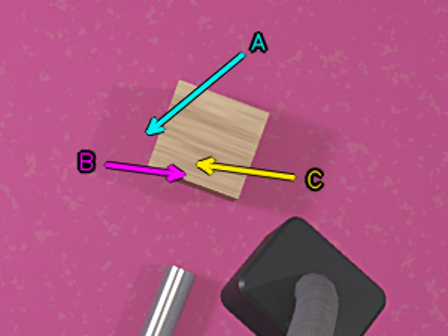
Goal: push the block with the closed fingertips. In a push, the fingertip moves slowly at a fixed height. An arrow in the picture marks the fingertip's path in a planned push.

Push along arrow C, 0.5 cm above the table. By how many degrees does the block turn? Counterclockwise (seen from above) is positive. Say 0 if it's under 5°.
-28
